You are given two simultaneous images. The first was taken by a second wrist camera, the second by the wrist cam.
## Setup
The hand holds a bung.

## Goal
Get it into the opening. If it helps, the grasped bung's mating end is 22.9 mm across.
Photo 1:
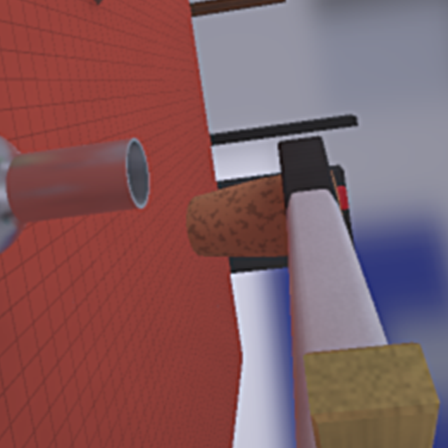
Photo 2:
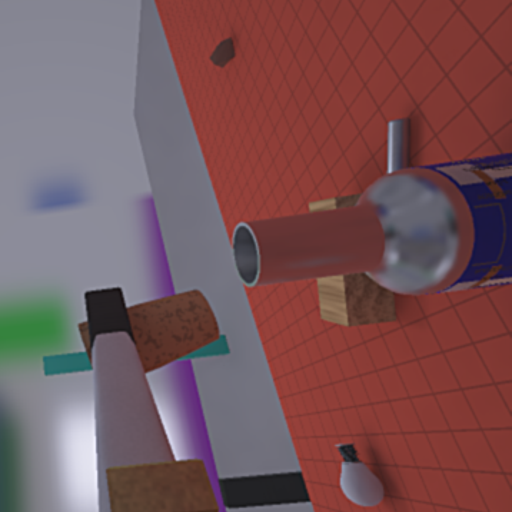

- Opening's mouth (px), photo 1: [138, 172]
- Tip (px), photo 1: [199, 226]
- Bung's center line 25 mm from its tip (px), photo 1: [275, 215]
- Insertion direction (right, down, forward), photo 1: [-0.99, 0.14, 0.08]
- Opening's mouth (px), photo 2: [245, 254]
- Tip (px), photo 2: [206, 314]
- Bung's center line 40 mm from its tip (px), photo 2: [97, 354]
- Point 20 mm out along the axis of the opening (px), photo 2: [194, 261]
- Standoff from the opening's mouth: 24.9 mm
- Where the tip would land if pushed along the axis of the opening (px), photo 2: [281, 304]
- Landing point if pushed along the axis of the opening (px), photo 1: [122, 235]

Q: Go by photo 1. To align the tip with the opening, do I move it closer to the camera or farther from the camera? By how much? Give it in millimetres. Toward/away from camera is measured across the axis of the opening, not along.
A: Farther, 22.7 mm

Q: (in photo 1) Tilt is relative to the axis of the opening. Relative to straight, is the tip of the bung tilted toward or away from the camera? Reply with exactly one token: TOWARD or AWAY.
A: AWAY

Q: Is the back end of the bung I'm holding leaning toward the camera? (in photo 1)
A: Yes.

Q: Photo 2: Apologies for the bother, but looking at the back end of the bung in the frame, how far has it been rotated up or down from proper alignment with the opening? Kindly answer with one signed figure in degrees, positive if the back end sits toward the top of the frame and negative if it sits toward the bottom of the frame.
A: -13°

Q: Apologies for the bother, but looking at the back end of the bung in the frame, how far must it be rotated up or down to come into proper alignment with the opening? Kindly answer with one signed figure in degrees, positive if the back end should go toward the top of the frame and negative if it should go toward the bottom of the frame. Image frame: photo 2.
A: +13°
